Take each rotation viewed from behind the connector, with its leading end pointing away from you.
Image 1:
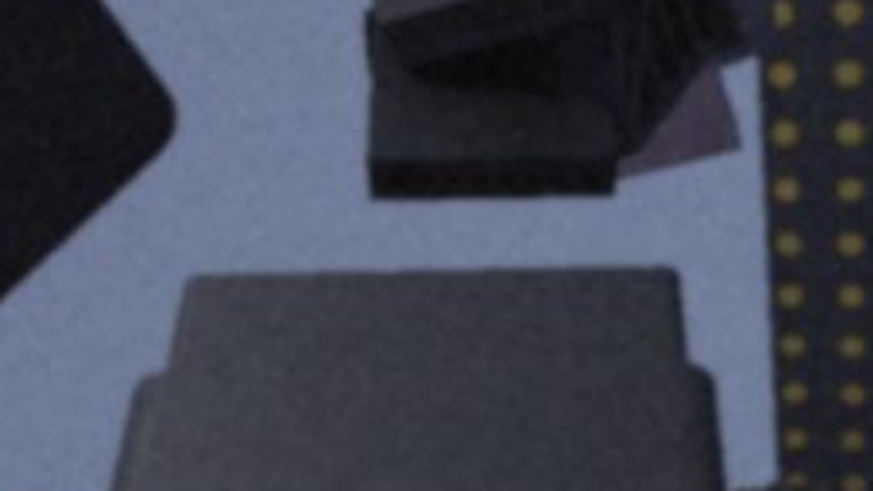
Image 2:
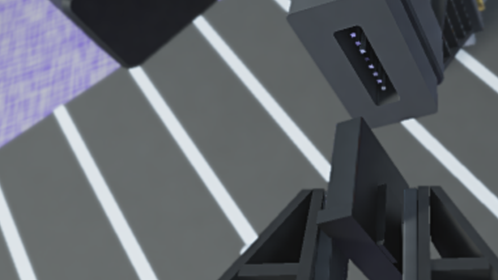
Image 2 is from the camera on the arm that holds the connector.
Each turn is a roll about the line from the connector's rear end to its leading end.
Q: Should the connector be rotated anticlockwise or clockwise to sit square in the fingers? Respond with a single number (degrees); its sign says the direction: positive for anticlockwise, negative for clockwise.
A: -20
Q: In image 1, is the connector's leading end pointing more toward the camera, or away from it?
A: Toward
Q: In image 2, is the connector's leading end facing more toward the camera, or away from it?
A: Away
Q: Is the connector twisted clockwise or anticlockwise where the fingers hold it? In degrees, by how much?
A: Anticlockwise, 20 deg
